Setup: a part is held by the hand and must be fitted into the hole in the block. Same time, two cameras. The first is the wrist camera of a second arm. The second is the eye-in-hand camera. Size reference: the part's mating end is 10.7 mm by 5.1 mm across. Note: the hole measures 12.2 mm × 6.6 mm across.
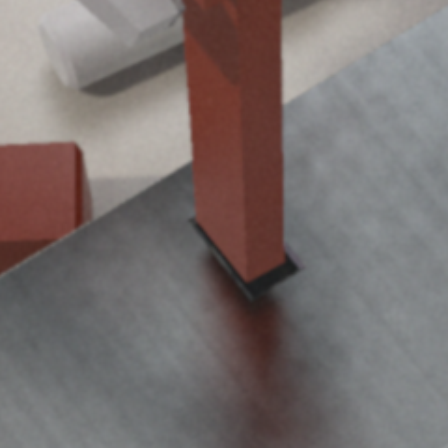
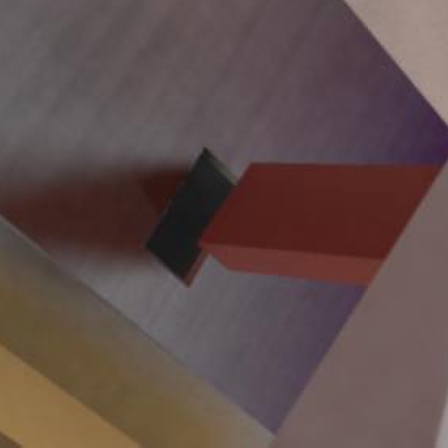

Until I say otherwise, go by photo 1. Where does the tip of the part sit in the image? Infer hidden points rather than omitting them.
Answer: [240, 244]
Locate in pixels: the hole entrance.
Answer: [246, 243]
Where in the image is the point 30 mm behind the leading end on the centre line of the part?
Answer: [233, 75]
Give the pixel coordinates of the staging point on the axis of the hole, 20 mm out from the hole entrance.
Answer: [240, 153]
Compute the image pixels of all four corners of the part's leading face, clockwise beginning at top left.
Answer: [205, 224], [231, 210], [275, 264], [248, 278]
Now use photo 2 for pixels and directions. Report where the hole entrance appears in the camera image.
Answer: [196, 216]
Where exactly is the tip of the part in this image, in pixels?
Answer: [235, 215]
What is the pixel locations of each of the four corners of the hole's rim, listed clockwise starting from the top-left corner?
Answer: [205, 153], [241, 188], [187, 280], [148, 246]
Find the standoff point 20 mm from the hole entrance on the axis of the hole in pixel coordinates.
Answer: [328, 219]
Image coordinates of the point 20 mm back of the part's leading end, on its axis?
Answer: [355, 223]
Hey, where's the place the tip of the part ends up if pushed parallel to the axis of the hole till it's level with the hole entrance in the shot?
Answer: [212, 215]
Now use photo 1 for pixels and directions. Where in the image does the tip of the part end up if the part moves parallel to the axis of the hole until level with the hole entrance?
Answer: [241, 259]
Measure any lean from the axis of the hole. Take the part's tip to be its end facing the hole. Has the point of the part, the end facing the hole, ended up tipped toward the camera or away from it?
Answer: Toward the camera
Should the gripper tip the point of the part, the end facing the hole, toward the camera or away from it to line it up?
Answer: Away from it
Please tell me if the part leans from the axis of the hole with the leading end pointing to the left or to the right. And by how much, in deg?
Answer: left, 1°
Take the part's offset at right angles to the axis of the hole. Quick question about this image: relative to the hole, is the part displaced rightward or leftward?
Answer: It's displaced leftward.
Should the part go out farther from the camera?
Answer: Yes
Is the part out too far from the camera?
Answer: No
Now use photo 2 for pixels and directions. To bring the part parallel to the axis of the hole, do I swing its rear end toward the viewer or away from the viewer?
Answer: away
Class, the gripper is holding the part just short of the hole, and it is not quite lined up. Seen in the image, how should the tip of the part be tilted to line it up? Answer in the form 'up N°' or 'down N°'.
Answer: down 2°
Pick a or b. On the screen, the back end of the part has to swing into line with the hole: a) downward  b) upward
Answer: b
